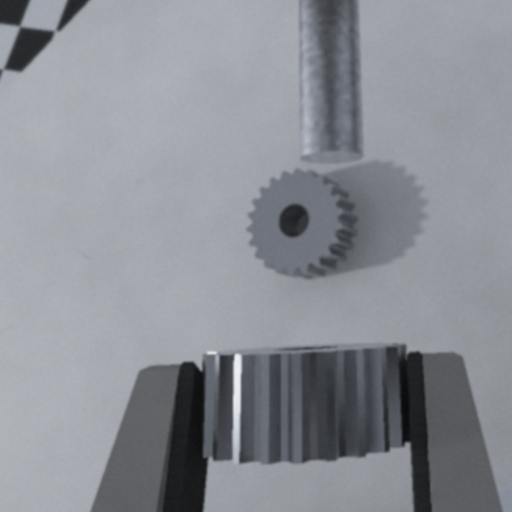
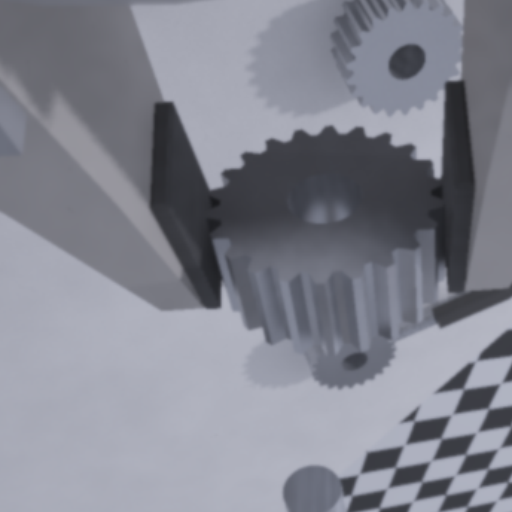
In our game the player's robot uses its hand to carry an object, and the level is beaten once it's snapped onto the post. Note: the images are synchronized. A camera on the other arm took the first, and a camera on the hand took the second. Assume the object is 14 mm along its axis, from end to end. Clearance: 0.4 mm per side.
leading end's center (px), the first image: [306, 348]
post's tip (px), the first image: [332, 157]
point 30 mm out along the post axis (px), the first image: [336, 386]
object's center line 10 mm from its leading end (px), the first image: [306, 418]
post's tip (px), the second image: [312, 490]
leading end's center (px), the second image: [335, 271]
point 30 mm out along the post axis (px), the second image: [283, 367]
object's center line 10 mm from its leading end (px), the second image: [327, 218]
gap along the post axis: 26.0 mm
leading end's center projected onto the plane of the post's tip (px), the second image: [350, 382]
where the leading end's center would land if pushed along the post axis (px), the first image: [304, 183]
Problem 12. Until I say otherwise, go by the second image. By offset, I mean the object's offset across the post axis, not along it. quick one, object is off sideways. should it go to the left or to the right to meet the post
to the left
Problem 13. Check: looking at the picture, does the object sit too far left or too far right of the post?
Too far right
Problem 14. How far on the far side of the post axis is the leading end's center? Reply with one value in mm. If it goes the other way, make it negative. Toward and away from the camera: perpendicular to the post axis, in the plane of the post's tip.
19.5
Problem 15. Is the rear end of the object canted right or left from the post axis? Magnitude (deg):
0 deg
